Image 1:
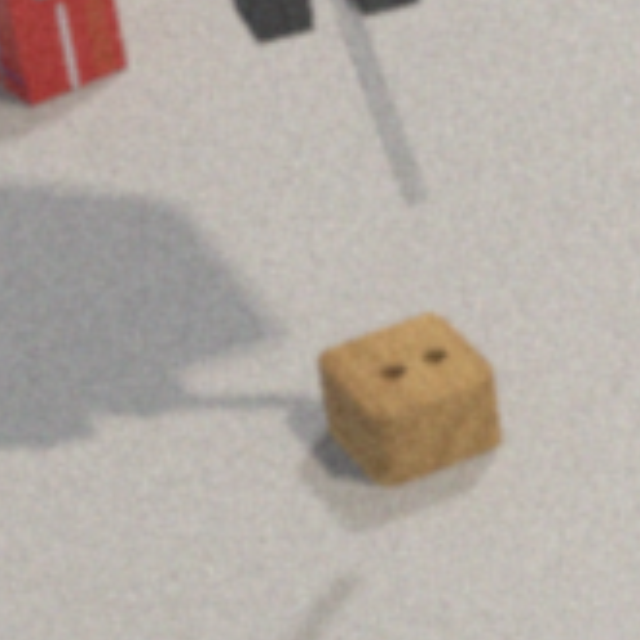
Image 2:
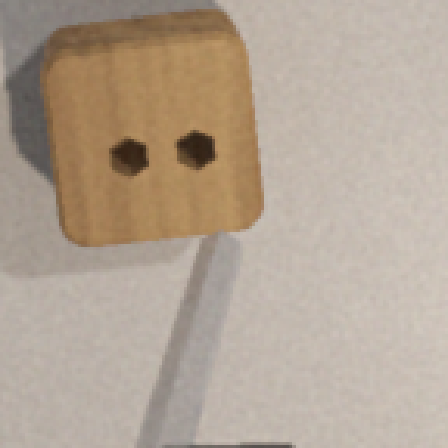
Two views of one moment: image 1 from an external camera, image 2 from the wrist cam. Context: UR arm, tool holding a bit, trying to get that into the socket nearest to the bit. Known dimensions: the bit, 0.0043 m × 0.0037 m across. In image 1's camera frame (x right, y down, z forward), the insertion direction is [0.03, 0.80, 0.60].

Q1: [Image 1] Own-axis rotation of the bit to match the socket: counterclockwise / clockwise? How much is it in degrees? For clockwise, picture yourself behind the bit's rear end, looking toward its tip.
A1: counterclockwise, 5°
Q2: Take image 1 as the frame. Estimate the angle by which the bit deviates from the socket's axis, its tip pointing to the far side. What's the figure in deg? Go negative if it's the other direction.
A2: 10
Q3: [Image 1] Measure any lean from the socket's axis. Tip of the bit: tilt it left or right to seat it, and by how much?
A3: Left by 9°
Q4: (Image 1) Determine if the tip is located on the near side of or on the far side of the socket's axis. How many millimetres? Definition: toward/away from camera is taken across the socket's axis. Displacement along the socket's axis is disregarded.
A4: near side, 0.7 mm
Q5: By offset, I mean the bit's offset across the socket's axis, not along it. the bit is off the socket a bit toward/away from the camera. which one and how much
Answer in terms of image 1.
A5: toward, 0.7 mm
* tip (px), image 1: [416, 198]
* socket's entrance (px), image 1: [433, 356]
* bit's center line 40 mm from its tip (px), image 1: [349, 16]
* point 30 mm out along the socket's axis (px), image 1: [413, 208]
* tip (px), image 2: [221, 248]
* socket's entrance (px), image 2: [195, 149]
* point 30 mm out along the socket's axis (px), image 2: [215, 233]
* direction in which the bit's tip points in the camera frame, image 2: [0.22, -0.25, 0.94]
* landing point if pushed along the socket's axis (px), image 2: [199, 156]
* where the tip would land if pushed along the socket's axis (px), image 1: [437, 358]
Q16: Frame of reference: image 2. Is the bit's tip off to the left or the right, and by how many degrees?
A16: The right, 13°
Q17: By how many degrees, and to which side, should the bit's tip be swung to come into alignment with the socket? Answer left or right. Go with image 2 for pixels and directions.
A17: 13 degrees, left
